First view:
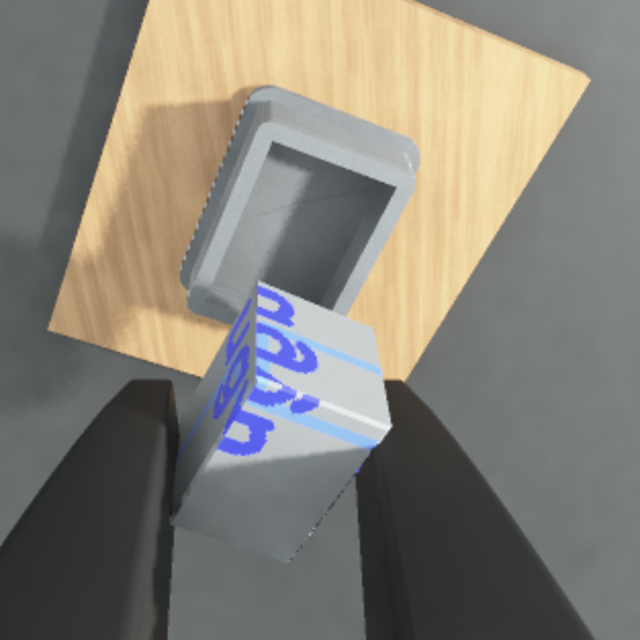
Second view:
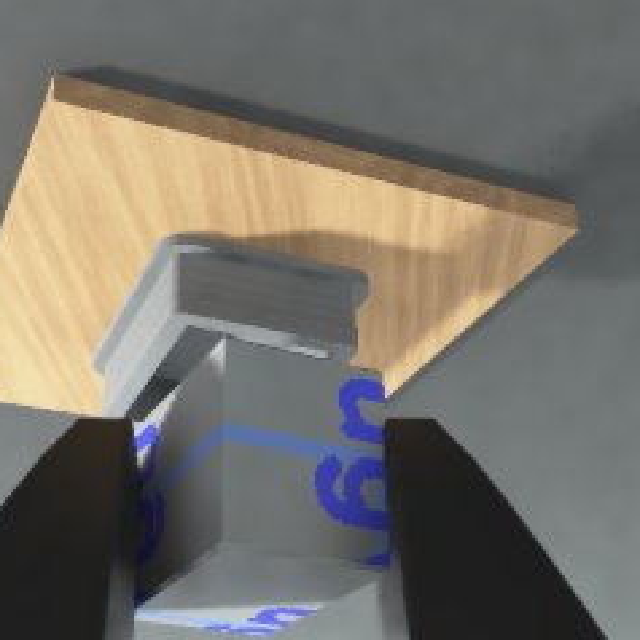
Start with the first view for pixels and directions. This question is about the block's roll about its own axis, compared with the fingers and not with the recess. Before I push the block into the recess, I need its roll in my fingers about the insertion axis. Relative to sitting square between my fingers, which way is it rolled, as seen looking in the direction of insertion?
Clockwise
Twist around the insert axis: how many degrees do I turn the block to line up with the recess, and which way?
4°, counterclockwise
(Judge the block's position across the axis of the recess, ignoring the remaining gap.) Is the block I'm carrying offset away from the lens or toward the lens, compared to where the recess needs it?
It's offset away from the lens.
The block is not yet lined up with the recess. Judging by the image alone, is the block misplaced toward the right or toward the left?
Toward the left
